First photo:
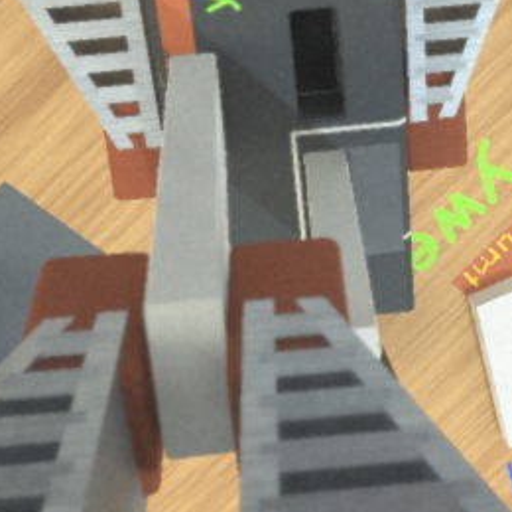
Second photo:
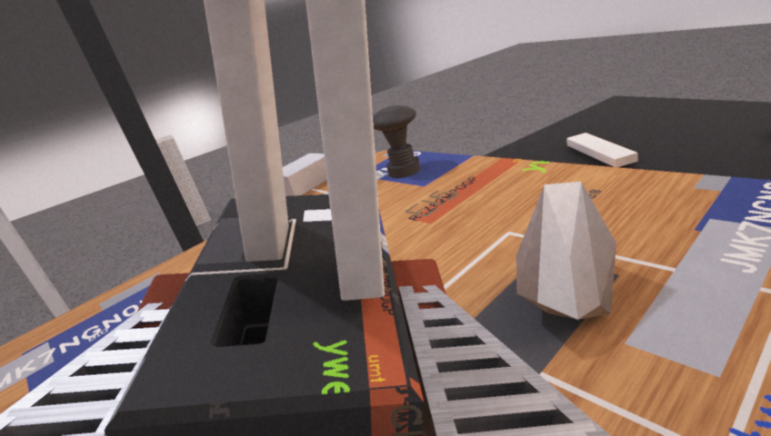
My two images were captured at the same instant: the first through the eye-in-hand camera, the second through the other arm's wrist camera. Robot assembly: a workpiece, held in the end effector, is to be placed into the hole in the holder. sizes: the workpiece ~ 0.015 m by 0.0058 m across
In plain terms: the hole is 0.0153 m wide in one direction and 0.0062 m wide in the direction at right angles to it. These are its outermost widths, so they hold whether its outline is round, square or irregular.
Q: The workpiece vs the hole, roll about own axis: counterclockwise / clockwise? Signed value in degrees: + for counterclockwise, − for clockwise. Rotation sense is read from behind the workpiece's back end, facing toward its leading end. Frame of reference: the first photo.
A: -2
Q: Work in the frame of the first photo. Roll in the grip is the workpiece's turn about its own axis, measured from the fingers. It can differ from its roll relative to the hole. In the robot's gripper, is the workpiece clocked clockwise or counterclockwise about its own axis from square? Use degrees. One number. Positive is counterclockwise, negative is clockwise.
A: 0
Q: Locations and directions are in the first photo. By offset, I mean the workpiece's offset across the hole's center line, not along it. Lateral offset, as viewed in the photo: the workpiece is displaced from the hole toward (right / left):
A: Left
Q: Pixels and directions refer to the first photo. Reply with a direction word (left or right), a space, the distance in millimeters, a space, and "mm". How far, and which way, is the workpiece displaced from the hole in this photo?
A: left 15.4 mm
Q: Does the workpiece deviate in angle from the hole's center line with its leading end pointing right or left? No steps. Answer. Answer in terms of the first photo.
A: Left
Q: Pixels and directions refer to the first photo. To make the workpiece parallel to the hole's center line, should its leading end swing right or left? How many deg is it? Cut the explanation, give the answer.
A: 3° right
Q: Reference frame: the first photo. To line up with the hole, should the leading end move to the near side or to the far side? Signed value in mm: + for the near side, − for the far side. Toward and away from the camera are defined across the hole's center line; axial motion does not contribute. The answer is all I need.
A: 5.1
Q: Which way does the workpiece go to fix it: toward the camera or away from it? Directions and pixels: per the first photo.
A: Toward the camera, 5.1 mm.
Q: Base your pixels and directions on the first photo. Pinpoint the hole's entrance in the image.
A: (316, 65)
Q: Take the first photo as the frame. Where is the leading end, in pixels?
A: (198, 108)
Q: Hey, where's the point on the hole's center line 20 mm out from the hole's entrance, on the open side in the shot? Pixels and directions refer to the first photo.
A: (326, 127)
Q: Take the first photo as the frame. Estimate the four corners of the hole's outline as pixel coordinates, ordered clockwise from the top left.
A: (288, 12), (335, 7), (344, 116), (299, 121)
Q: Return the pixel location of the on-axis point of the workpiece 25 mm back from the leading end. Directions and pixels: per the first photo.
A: (196, 198)
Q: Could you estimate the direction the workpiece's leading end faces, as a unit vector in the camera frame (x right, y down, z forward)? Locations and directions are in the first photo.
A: [-0.14, -0.40, 0.90]
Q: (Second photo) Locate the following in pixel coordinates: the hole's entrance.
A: (249, 305)
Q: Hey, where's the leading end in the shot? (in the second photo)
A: (361, 268)
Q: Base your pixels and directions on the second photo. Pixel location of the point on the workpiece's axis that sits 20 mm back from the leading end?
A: (349, 134)
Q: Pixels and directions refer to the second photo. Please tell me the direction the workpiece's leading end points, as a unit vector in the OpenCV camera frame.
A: [0.05, 0.90, 0.43]
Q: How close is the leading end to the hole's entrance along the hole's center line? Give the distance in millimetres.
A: 2.9 mm
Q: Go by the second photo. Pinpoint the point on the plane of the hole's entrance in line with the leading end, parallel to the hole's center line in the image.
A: (362, 285)
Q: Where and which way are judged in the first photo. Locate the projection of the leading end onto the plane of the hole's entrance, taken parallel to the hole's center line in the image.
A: (199, 100)
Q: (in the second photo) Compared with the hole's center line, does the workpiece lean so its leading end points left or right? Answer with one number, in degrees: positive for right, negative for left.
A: 3
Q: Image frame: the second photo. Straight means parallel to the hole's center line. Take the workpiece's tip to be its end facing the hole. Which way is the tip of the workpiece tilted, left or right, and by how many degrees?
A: Right, 3 degrees
